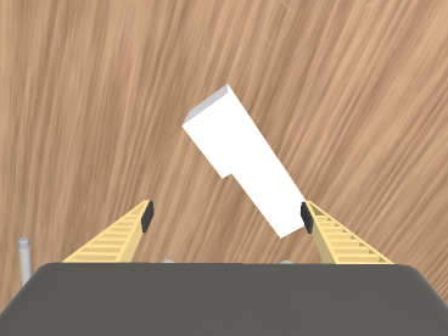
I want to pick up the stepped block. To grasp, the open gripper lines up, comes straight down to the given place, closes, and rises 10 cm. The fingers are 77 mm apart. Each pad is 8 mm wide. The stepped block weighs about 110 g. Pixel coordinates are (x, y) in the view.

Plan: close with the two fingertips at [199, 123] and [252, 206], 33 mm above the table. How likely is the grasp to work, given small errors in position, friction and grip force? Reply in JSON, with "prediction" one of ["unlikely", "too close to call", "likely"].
{"prediction": "unlikely"}
